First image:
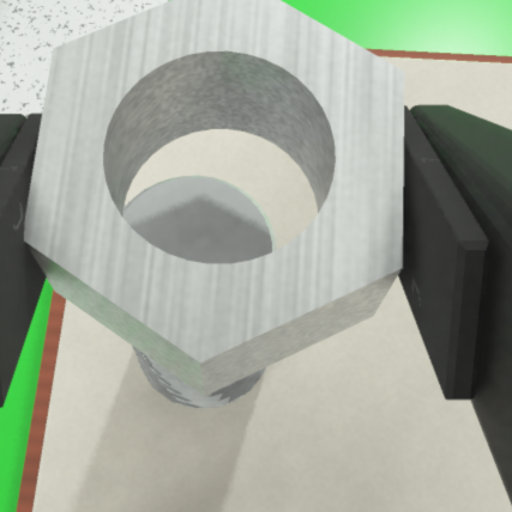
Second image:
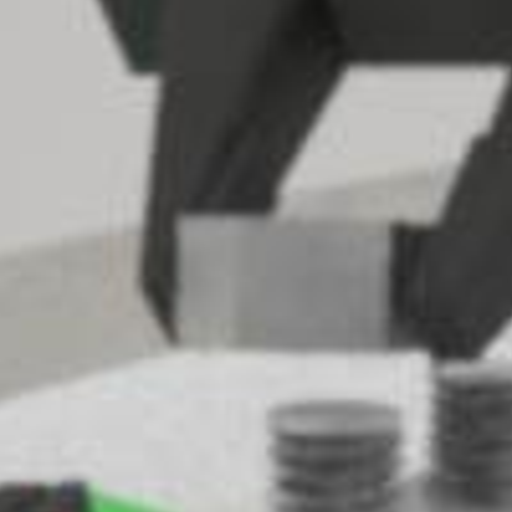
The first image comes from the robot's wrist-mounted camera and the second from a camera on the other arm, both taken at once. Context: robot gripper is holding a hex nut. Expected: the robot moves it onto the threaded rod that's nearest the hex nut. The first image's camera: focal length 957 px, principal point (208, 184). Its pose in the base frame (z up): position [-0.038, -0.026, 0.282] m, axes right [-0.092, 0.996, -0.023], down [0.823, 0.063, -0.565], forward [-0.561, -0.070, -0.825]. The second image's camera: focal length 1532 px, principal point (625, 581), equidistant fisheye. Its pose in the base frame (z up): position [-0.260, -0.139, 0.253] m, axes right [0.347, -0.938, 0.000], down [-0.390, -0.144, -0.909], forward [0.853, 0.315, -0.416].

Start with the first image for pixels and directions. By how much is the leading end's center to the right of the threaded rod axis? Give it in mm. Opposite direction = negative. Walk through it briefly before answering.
Leading end at (220, 217), threaded rod at (191, 249)
Gap along the axis ≈ 8.4 mm
Pushed straight on, it lands at (222, 248)
Its miss has a component of 30.8 px to the right
Scale that way ≈ 8.94 px/mm
Offset = 30.8 / 8.94 = 3.4 mm
Final answer: +3.4
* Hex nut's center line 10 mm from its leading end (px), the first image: (219, 182)
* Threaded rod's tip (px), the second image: (335, 410)
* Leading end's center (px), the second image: (312, 346)
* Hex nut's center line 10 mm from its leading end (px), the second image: (315, 272)
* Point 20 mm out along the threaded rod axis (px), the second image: (338, 261)
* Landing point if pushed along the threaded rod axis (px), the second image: (312, 408)
